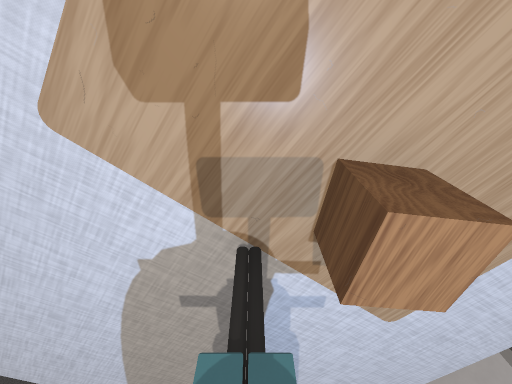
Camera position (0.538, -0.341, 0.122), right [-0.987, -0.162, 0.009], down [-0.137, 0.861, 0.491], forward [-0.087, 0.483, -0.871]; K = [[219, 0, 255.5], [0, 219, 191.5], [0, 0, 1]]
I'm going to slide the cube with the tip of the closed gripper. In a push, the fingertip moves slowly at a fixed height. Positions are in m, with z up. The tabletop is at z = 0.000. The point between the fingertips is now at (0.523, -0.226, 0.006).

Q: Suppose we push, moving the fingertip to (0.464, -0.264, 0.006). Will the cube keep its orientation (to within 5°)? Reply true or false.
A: false

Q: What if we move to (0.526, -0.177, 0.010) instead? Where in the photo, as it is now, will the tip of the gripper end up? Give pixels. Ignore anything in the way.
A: (236, 299)
